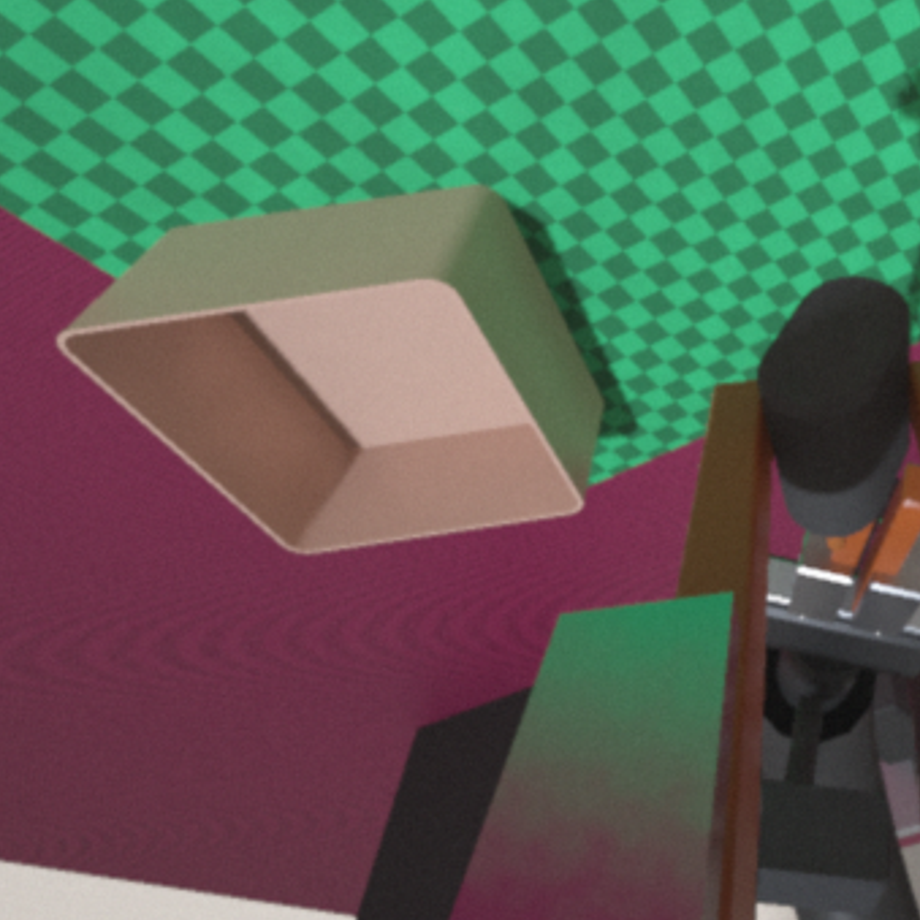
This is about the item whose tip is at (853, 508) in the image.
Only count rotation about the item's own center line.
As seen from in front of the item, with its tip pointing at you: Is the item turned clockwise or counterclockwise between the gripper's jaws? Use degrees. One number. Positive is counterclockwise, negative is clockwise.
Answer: 30

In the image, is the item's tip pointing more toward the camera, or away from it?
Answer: away
